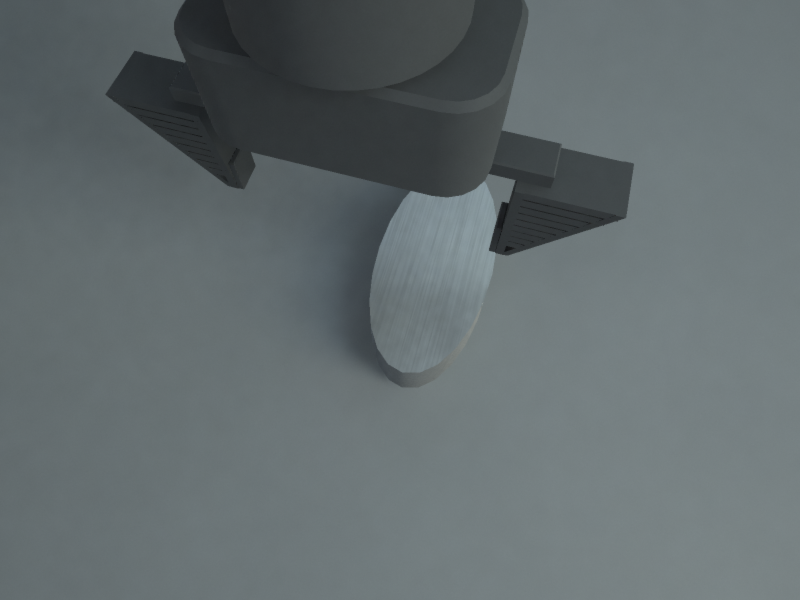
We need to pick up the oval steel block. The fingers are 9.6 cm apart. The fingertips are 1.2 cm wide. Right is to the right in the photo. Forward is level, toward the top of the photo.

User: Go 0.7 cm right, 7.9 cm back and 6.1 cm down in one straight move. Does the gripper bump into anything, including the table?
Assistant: Yes
